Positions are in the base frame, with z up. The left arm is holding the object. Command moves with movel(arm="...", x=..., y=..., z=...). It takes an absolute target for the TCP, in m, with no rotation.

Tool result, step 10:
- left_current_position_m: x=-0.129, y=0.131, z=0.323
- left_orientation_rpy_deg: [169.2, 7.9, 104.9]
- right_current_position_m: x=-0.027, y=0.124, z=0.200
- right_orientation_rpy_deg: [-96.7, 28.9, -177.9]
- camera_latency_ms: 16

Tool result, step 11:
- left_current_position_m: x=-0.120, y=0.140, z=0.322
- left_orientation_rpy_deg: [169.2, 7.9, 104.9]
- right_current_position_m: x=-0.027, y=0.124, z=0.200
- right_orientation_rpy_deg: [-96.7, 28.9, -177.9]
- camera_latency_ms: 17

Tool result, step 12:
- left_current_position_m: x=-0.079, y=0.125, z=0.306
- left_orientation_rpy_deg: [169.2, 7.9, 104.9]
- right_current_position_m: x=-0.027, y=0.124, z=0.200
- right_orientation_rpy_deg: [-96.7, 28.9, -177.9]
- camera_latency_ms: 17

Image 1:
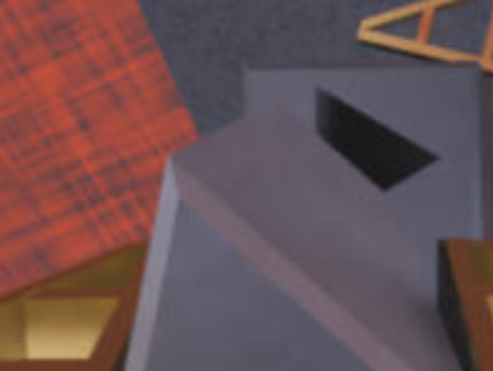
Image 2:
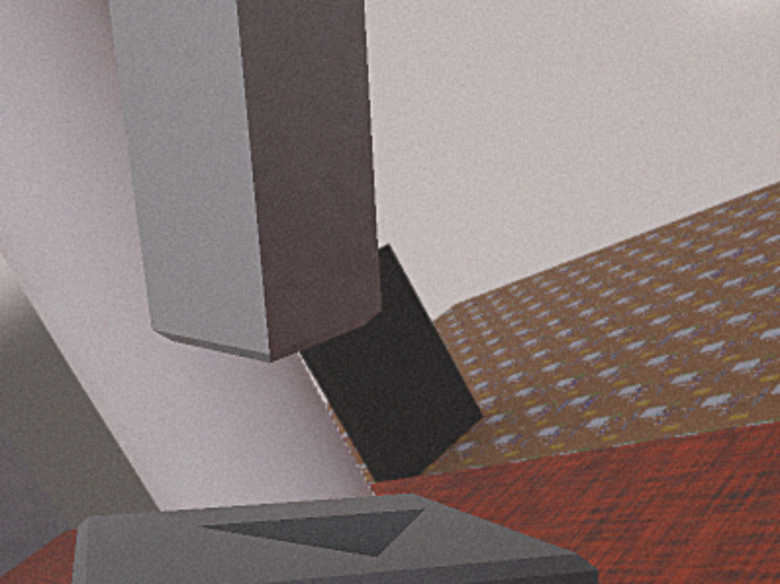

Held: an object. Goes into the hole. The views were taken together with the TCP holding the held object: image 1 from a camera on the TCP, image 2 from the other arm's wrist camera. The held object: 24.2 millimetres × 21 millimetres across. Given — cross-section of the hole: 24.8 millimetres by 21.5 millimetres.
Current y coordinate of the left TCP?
0.125 m
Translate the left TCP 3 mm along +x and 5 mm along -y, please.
movel(arm="left", x=-0.076, y=0.120, z=0.306)
